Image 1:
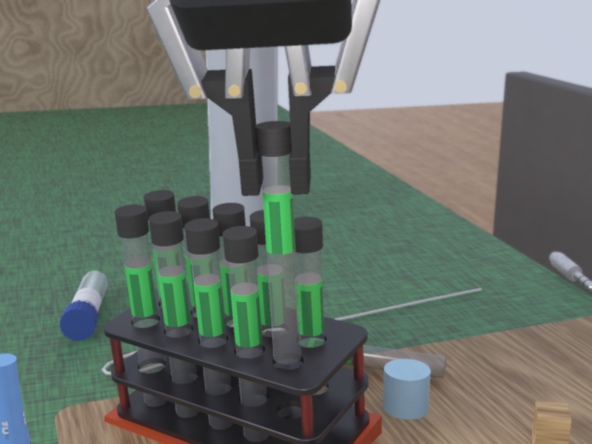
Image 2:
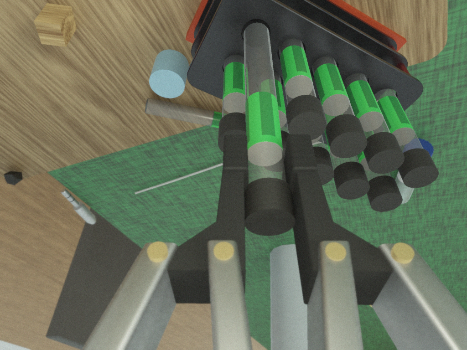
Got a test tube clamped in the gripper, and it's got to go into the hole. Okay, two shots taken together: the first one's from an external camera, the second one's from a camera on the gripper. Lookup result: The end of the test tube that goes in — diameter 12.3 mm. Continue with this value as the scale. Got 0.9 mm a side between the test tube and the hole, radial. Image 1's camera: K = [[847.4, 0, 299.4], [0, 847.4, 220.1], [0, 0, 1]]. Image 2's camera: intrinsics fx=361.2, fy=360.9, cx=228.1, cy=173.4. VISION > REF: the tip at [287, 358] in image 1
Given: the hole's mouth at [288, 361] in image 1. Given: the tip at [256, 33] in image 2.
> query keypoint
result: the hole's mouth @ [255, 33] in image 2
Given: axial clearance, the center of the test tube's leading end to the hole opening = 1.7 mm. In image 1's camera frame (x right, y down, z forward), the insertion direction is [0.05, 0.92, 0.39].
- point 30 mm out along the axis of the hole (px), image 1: [284, 301]
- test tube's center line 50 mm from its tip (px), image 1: [281, 254]
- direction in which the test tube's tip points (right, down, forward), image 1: [0.05, 0.94, 0.34]
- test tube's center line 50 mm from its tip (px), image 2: [261, 100]
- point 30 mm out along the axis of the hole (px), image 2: [258, 66]
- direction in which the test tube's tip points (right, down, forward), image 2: [0.01, -0.77, 0.64]
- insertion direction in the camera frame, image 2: [0.01, -0.73, 0.68]
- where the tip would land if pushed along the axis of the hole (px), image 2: [256, 32]
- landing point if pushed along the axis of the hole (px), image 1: [287, 361]
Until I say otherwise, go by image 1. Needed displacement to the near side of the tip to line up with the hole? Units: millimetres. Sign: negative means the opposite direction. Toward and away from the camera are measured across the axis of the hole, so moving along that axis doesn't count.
-1
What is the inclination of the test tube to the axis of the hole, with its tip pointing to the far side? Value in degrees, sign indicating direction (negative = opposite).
-3
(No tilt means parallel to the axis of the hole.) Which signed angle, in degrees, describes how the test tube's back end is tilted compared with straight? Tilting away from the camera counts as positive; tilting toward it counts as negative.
+3°
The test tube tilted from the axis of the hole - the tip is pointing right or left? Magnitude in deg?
0°
